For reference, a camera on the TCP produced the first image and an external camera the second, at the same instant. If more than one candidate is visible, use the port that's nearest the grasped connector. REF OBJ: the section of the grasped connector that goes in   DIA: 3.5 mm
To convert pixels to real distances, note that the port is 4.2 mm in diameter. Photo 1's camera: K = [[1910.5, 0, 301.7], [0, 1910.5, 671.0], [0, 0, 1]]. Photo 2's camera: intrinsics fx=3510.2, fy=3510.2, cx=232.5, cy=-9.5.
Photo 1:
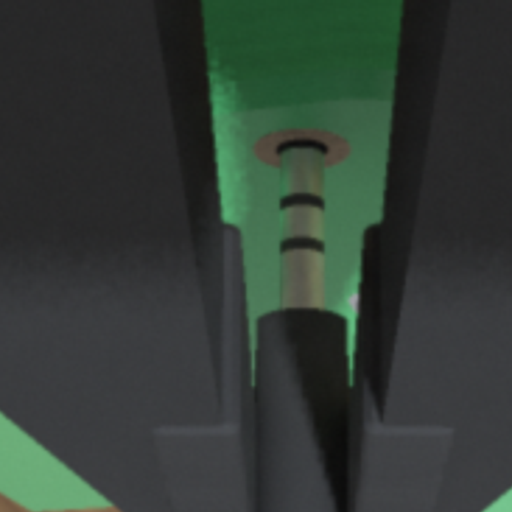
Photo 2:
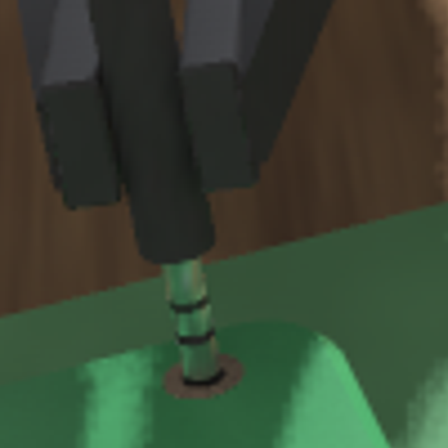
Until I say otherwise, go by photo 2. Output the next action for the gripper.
It's lined up and straight, so guide it straight in.
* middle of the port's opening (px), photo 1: (302, 149)
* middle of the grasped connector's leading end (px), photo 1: (302, 150)
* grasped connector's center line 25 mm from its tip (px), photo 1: (302, 462)
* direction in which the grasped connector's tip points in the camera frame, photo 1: [0.00, -0.99, 0.15]
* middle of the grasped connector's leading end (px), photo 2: (203, 374)
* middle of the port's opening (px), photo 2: (203, 376)
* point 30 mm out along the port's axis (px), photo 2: (146, 90)
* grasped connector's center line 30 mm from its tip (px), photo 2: (146, 88)
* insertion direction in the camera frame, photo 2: [0.17, 0.89, 0.43]
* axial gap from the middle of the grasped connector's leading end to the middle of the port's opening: 0.2 mm
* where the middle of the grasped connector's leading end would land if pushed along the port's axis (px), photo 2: (203, 375)
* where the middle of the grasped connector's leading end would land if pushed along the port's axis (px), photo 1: (302, 149)
